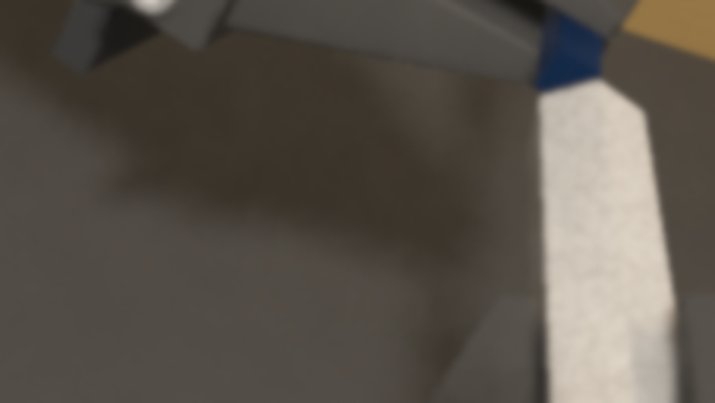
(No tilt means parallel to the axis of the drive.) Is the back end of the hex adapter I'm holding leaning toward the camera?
No.
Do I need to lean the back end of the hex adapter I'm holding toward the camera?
Yes.
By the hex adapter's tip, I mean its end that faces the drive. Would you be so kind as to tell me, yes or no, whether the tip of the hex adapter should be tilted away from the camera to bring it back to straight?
Yes
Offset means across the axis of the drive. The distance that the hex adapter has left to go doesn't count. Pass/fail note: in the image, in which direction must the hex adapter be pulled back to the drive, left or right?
Left
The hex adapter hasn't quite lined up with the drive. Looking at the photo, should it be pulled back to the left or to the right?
It should be pulled back to the left.
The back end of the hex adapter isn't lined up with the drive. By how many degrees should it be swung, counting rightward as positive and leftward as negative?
-5°
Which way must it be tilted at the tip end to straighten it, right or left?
right
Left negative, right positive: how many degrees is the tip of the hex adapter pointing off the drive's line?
-5°
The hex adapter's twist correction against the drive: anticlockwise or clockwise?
The twist correction is clockwise.
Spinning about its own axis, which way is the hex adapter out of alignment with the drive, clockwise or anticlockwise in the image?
It's out anticlockwise.
